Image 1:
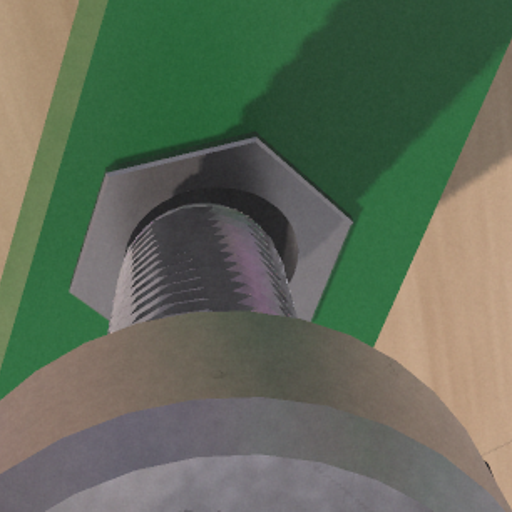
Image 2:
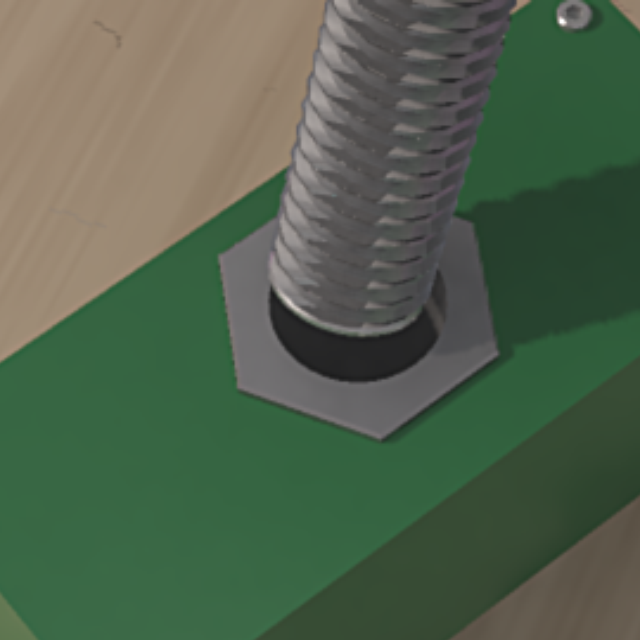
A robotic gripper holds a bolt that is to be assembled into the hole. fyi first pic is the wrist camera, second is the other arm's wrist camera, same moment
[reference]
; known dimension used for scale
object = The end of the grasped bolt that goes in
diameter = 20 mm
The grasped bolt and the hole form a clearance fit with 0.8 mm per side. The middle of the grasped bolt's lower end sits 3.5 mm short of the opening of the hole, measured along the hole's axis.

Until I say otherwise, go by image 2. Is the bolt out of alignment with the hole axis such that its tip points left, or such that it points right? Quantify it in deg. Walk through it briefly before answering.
Tip at [346, 282]
30 mm back along its center line: [400, 79]
If it were straight, that would be at [346, 143]
The difference has a component of 54.5 px right
At about 9.26 px/mm, that's 54.5 / 9.26 = 5.9 mm
Its back end leans asin(5.9 / 30) = 11° that way, so its tip points left
Final answer: 11° left
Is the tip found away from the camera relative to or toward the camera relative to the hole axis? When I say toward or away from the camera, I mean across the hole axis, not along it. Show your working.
Image 2: tip at [346, 282], hole at [358, 302]
Image 1: tip at [201, 279], hole at [212, 259]
Let g be the gap along the axis, d the offset away from image 2's camera, and s the offset to the right in image 2
s ≈ -1.3 mm
In image 2 it looks 2.3 mm out along the axis: 0.48 g + 0.88 d = 2.3
In image 1 it looks 2.3 mm out along the axis: 0.62 g - 0.67 d - 0.41 s = 2.3
Solving: g = 3.6 mm, d = 0.7 mm
Final answer: away
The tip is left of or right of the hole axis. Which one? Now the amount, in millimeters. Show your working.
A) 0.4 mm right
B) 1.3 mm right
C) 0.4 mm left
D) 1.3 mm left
Tip at [346, 282], hole at [358, 302]
Gap along the axis ≈ 3.5 mm
Pushed straight in, it lands at [347, 297]
Its miss has a component of 11.0 px left
Scale that way ≈ 8.31 px/mm
Offset = 11.0 / 8.31 = 1.3 mm
Final answer: D
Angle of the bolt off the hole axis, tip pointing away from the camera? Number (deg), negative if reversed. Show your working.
If it were straight, the bolt would be seen about 29° from end-on
It's seen about 49° from end-on
Its back end leans 49 - 29 = 20° away from the camera, so its tip points toward the camera
Final answer: -20
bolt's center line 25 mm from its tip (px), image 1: [204, 353]
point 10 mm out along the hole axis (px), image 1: [216, 312]
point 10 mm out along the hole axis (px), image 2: [358, 260]
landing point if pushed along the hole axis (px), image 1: [200, 260]
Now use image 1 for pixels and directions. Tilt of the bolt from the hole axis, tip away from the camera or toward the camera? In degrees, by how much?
22° away
